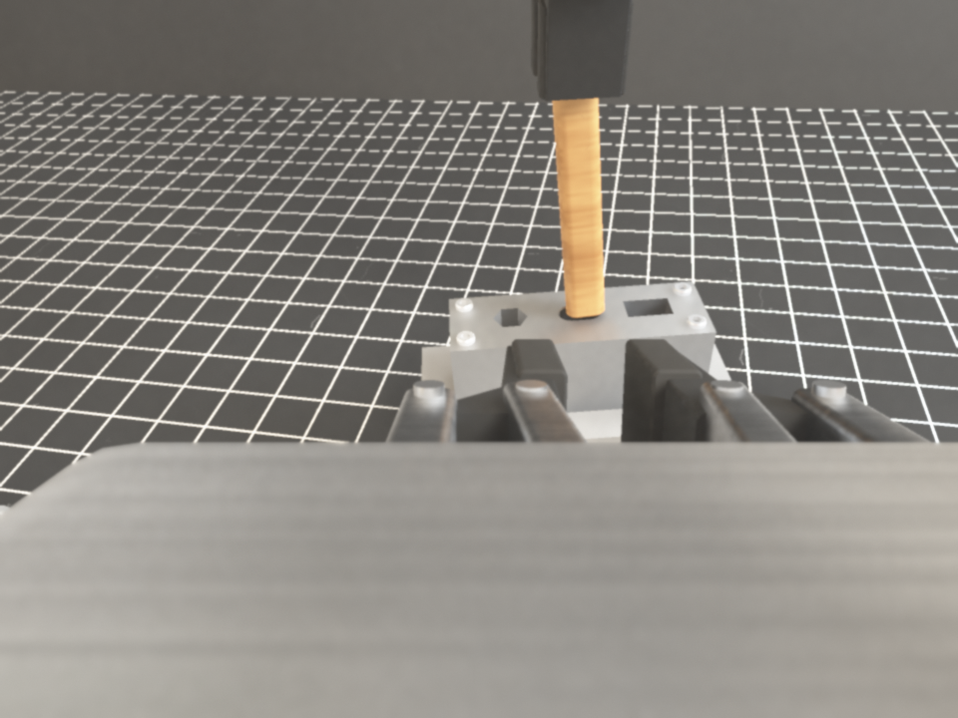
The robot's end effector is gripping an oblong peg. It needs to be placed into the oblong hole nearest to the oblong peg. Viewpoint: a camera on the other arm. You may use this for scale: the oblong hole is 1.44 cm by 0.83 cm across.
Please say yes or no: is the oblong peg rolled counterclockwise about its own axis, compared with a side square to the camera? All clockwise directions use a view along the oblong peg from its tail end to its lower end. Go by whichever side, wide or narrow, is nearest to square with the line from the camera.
yes
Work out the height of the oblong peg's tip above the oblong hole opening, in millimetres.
1
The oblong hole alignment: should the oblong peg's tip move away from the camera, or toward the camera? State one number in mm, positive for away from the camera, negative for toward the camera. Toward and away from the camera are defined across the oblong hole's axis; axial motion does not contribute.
1
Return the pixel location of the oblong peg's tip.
x=585, y=312
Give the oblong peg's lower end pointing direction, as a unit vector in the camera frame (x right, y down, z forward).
[0.12, 0.81, 0.57]
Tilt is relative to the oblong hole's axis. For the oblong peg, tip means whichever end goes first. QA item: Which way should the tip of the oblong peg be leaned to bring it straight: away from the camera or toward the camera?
The tip should be leaned 5° away from the camera.
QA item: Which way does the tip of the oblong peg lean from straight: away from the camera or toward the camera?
The tip leans 5° toward the camera.
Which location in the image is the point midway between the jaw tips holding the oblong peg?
x=576, y=80
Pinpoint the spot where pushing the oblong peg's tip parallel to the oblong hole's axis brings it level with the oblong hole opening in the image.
x=585, y=314
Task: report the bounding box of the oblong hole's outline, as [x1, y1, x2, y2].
[559, 305, 599, 320]
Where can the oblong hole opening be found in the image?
x=579, y=312
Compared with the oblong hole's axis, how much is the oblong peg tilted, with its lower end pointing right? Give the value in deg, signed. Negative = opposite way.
4
